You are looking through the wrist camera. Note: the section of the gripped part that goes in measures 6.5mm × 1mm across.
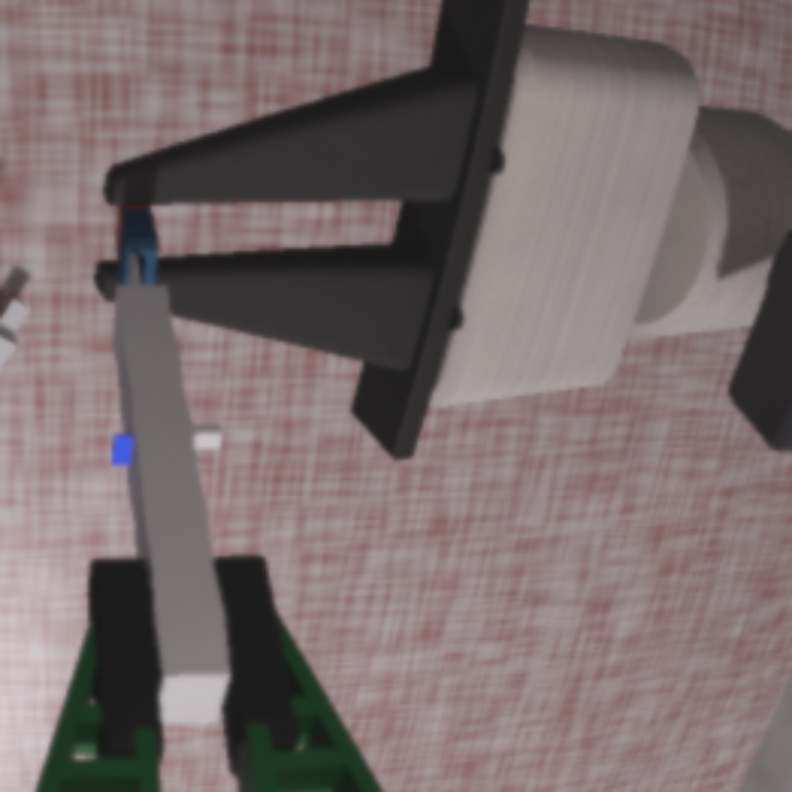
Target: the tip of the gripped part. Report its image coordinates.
[132, 268]
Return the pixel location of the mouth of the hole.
[140, 272]
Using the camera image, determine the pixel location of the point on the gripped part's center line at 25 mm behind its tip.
[147, 370]
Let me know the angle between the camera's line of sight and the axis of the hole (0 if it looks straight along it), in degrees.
27
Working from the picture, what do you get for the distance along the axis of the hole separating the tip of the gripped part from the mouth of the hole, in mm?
1
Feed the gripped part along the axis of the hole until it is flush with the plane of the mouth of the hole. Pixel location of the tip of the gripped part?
[132, 265]
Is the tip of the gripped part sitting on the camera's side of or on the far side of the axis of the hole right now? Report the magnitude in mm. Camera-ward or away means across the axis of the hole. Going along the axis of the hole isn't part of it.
1 mm to the camera's side
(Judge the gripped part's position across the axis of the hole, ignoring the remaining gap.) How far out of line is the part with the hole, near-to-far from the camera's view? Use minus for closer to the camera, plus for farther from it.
-1 mm
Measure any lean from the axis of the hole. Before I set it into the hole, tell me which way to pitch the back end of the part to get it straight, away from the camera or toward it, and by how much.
Toward the camera by 9°
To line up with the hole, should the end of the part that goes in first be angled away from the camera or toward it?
away
